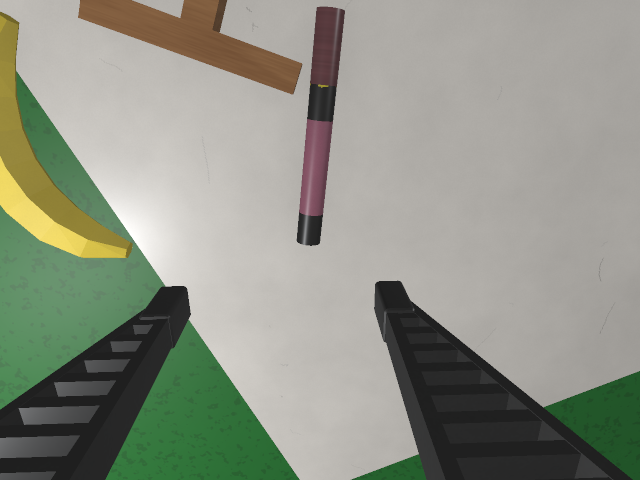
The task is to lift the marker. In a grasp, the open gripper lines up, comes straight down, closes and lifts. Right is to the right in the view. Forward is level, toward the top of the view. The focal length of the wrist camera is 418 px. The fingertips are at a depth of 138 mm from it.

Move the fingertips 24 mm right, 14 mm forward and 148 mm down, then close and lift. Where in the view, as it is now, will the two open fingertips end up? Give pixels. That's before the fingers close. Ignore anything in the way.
(285, 171) and (378, 169)

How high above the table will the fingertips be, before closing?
3 mm

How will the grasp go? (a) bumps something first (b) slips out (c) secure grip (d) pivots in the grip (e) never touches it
c
